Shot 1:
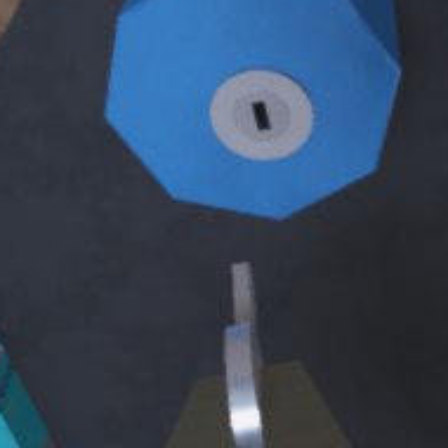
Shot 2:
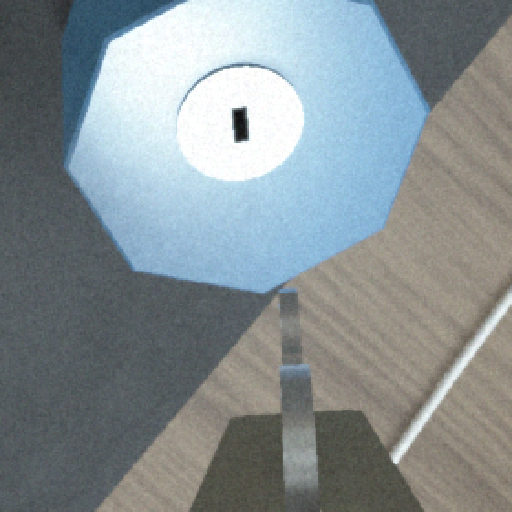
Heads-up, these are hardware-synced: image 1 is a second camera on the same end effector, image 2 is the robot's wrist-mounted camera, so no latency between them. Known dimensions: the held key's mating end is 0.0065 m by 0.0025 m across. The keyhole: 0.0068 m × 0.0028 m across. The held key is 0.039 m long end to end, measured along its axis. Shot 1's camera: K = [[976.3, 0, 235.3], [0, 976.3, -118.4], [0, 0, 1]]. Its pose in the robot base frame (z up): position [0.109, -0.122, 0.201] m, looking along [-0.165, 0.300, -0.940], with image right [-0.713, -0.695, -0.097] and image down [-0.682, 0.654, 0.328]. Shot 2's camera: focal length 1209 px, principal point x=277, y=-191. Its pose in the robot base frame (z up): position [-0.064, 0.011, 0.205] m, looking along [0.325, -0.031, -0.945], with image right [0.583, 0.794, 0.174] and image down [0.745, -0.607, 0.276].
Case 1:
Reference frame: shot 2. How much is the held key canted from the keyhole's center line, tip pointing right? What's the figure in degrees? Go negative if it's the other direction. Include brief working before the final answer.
Tip at x=287, y=294
30 mm back along its center line: x=299, y=477
If it were straight, that would be at x=336, y=471
The difference has a component of 37.5 px left
At about 9.09 px/mm, that's 37.5 / 9.09 = 4.1 mm
Its tail end leans asin(4.1 / 30) = 8° that way, so its tip points right
=> 8

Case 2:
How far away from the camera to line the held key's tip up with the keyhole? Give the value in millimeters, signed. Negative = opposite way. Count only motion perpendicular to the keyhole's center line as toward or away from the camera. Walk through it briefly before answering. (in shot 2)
Shot 2: tip at x=287, y=294, keyhole at x=240, y=124
Shot 1: tip at x=242, y=267, keyhole at x=261, y=115
Let g be the gap along the axis, d the offset away from shot 2's camera, and s the offset to the right in shot 2
s ≈ 0.0 mm
In shot 2 it looks 23.0 mm out along the axis: 0.53 g + 0.85 d = 23.0
In shot 1 it looks 24.7 mm out along the axis: 0.54 g - 0.74 d + 0.4 s = 24.7
Solving: g = 44.7 mm, d = -0.8 mm
=> 0.8
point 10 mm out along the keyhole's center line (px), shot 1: x=257, y=143
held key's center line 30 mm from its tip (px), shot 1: x=252, y=415
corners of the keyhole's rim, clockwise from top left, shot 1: x=251, y=102, x=264, y=100, x=271, y=128, x=258, y=130
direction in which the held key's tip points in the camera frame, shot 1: [-0.04, -0.29, 0.96]
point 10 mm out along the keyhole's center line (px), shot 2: x=249, y=156
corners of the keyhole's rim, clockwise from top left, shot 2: x=230, y=108, x=247, y=105, x=250, y=140, x=233, y=143
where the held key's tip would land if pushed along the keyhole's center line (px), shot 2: x=239, y=121
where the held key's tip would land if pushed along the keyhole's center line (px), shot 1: x=262, y=118
